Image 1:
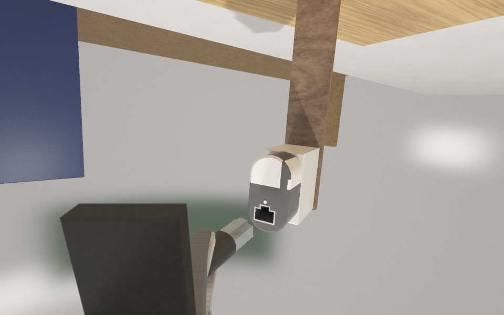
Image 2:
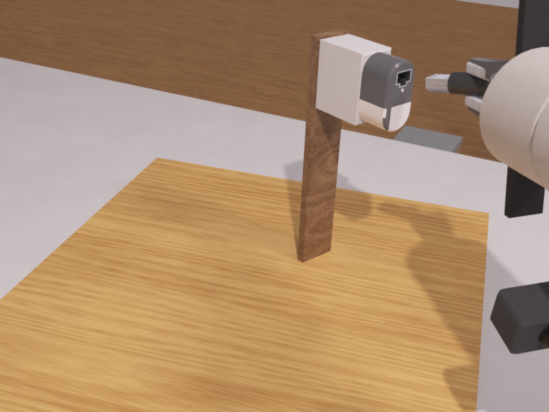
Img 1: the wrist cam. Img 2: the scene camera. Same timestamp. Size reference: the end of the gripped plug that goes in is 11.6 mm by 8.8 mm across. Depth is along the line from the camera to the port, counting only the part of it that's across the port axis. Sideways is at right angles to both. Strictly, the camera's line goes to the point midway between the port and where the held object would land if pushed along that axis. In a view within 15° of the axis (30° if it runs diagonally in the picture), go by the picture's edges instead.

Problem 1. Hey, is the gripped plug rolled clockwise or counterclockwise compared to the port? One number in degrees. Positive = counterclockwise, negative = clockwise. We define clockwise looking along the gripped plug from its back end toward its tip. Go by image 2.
+0.3

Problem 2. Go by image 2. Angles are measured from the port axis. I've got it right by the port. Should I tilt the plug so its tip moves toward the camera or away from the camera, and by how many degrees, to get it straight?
Tip away from the camera, 4.0°

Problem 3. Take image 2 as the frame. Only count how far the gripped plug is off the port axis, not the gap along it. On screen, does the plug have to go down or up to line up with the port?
Down

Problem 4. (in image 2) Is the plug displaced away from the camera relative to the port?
Yes
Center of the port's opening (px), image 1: (264, 215)
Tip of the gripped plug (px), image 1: (244, 227)
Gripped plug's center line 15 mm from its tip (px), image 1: (225, 242)
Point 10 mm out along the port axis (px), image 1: (256, 221)
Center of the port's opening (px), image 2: (403, 77)
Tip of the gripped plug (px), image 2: (430, 81)
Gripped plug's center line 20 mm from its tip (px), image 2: (460, 83)
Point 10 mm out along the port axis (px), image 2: (416, 81)
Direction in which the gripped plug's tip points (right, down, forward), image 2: [-0.74, -0.17, 0.66]
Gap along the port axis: 17.7 mm
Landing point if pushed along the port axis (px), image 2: (407, 73)
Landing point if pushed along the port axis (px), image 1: (258, 216)
